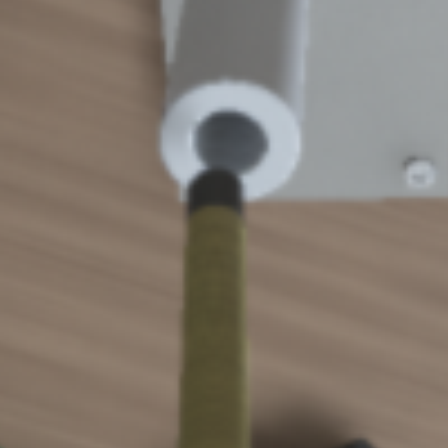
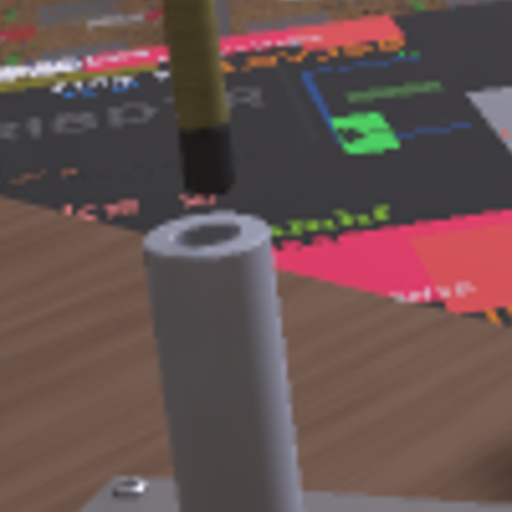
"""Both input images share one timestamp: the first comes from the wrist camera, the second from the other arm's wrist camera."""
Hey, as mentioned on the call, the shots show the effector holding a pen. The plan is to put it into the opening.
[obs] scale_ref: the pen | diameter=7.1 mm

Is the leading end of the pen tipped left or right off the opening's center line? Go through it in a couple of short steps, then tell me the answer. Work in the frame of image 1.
Leading end at [215, 188]
30 mm back along its center line: [214, 332]
If it were straight, that would be at [195, 340]
The difference has a component of 17.7 px right
At about 9.28 px/mm, that's 17.7 / 9.28 = 1.9 mm
Its tail end leans asin(1.9 / 30) = 4° that way, so its leading end points left
So: Left
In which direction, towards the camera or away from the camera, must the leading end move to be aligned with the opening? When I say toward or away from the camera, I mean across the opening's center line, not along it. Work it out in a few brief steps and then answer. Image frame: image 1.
Image 1: leading end at [215, 188], opening at [228, 143]
Image 2: leading end at [211, 191], opening at [205, 234]
Let g be the gap along the axis, d the offset away from image 1's camera, and s the offset to the right in image 1
s ≈ -0.9 mm
In image 1 it looks 5.6 mm out along the axis: 0.53 g + 0.85 d = 5.6
In image 2 it looks 5.6 mm out along the axis: 0.94 g - 0.19 d + 0.27 s = 5.6
Solving: g = 6.7 mm, d = 2.4 mm
So: Towards
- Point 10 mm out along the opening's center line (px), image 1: [223, 187]
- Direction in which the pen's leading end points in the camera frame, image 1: [-0.01, -0.56, 0.83]
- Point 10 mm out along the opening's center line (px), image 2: [196, 165]
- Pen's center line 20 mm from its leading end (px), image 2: [193, 47]
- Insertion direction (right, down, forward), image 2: [0.11, 0.96, 0.26]
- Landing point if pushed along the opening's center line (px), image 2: [217, 238]
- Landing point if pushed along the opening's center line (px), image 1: [219, 158]
